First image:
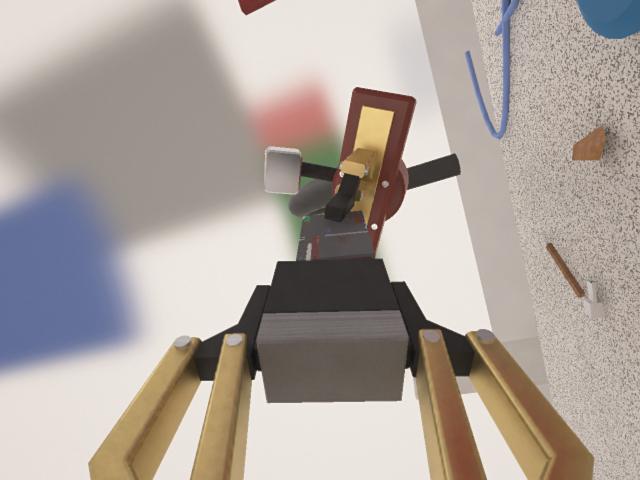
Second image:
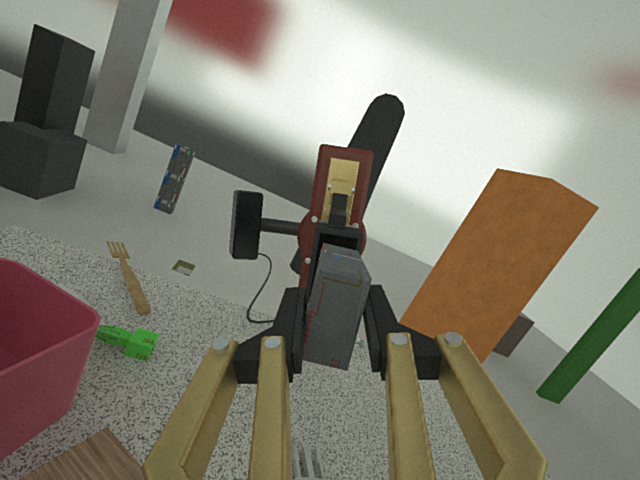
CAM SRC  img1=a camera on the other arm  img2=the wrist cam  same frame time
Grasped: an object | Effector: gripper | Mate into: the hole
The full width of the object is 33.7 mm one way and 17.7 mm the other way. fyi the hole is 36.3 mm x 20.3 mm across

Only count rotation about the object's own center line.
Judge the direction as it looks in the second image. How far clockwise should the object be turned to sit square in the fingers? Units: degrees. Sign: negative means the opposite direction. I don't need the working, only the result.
-16
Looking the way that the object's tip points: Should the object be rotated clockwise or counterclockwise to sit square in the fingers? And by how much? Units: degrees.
16 degrees counterclockwise
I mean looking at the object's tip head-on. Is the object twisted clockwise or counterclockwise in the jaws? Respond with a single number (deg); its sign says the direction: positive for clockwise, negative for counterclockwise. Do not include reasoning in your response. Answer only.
-16
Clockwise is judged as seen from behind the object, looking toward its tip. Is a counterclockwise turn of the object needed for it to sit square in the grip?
yes
